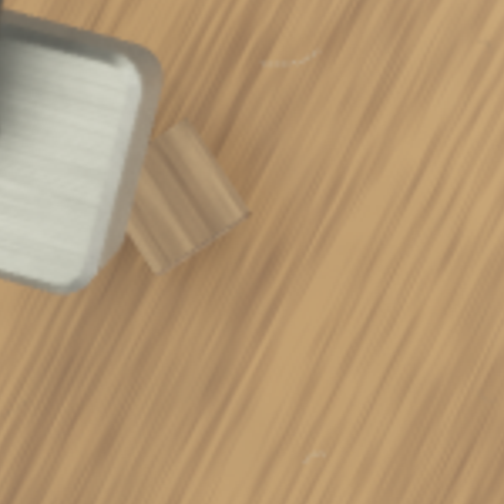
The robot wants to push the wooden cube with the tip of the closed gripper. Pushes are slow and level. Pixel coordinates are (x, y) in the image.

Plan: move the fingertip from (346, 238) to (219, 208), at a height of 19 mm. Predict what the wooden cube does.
It slides along with almost no turn.

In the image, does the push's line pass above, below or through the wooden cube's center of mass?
Through it

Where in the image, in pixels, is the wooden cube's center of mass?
(173, 198)

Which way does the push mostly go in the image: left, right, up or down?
left
